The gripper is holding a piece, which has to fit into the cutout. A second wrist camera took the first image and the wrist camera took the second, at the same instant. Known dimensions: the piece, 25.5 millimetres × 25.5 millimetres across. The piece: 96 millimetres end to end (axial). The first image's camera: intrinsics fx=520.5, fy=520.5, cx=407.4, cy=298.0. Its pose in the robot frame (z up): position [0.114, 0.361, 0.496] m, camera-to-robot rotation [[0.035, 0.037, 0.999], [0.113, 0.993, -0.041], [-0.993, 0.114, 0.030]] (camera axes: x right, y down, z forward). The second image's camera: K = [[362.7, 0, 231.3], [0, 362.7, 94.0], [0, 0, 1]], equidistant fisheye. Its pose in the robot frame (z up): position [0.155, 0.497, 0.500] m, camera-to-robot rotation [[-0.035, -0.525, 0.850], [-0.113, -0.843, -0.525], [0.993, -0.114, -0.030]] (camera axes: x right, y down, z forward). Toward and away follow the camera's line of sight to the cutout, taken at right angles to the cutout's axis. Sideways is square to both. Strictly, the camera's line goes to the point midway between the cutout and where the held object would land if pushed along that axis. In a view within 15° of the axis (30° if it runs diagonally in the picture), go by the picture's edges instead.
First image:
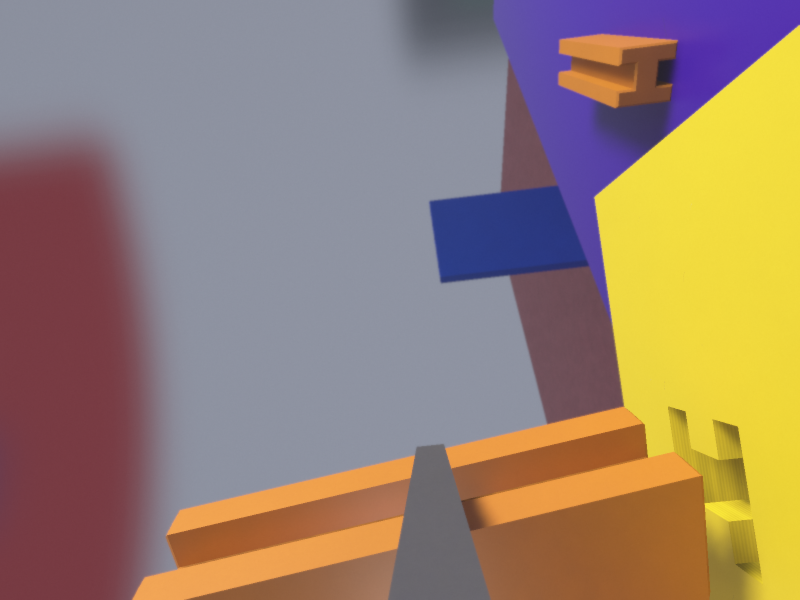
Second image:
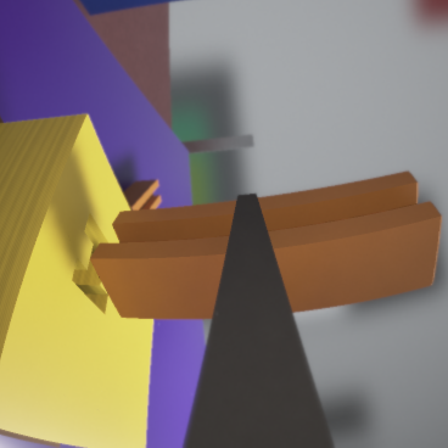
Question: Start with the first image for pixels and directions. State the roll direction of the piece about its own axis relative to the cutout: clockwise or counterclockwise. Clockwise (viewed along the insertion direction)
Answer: Clockwise
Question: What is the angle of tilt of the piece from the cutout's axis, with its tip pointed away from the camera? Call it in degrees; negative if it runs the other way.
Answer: +1
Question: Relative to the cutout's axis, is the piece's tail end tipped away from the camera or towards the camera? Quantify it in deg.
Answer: 1° towards
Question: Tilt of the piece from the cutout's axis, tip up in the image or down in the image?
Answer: Up
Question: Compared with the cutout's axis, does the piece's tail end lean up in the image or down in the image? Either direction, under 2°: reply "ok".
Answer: Down
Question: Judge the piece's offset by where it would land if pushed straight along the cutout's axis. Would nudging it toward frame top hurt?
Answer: No
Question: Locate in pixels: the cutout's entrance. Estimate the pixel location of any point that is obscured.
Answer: (708, 483)
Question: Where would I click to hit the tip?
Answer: (667, 493)
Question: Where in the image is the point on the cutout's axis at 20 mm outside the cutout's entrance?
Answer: (604, 493)
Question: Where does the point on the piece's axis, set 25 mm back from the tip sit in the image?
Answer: (541, 524)
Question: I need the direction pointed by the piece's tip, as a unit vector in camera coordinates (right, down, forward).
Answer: [0.98, -0.22, 0.04]
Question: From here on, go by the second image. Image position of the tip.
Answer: (117, 263)
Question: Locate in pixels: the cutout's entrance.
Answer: (96, 265)
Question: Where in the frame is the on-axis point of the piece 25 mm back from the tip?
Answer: (190, 261)
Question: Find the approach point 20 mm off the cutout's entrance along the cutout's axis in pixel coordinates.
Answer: (153, 265)
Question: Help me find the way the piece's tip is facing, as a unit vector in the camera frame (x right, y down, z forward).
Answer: [-0.98, 0.17, 0.14]
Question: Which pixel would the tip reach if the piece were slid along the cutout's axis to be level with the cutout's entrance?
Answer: (95, 263)
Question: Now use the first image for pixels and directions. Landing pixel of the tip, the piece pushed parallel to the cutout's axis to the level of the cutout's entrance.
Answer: (709, 489)
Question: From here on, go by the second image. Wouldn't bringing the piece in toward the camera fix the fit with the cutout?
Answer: No
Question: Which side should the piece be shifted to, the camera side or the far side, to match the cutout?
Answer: The far side, 1 mm.
